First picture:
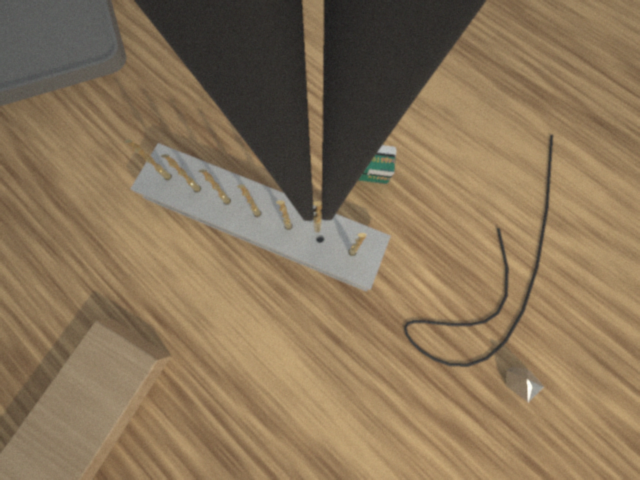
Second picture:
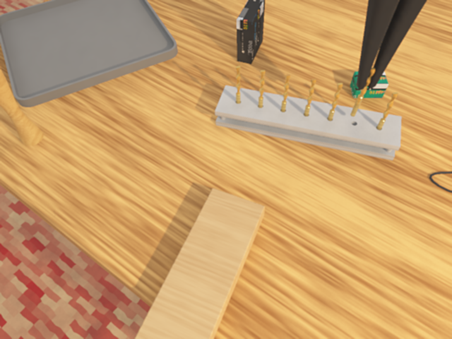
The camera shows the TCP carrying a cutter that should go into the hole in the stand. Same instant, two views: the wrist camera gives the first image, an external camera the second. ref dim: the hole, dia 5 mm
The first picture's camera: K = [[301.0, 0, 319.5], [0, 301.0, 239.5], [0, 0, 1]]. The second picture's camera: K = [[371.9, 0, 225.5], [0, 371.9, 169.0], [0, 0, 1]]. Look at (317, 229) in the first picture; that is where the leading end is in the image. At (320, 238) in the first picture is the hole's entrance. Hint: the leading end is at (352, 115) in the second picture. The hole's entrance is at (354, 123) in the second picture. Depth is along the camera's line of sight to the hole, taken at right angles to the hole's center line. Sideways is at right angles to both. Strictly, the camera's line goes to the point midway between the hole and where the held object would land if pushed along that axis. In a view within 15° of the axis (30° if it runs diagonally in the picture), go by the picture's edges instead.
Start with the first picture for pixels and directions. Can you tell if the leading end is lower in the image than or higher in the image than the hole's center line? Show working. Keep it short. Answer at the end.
Leading end at (317, 229), hole at (320, 238)
Gap along the axis ≈ 6.1 mm
Pushed straight in, it lands at (317, 232)
Its miss has a component of 6.9 px toward the top of the picture
Scale that way ≈ 1.62 px/mm
Offset = 6.9 / 1.62 = 4.3 mm
Final answer: higher

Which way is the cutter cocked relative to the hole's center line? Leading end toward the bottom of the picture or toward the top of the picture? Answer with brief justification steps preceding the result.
Leading end at (317, 229)
50 mm back along its center line: (317, 205)
If it were straight, that would be at (317, 197)
The difference has a component of 8.7 px toward the bottom of the picture
At about 2.26 px/mm, that's 8.7 / 2.26 = 3.8 mm
Its top leans asin(3.8 / 50) = 4° that way, so its leading end points toward the top of the picture
Final answer: up
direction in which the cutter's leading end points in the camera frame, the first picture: [-0.01, 0.16, 0.99]
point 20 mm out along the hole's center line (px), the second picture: (360, 106)
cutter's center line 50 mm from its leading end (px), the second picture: (371, 72)
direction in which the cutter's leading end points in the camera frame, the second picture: [0.02, 0.51, 0.86]
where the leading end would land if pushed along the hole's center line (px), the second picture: (350, 119)
